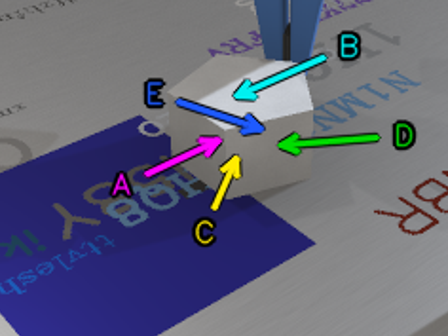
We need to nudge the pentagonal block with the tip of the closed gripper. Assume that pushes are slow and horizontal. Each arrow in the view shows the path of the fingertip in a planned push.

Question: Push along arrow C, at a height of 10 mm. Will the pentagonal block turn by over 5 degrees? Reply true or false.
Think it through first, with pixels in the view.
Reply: The push goes from (214, 207) to (236, 159).
In the view, it goes mostly up.
The center of mass is at (245, 122). Projected to the push's height, it's at (245, 137).
The push's line passes through the center of mass.
Pushing up, through the center of mass, slides it with almost no turn.
Answer: false
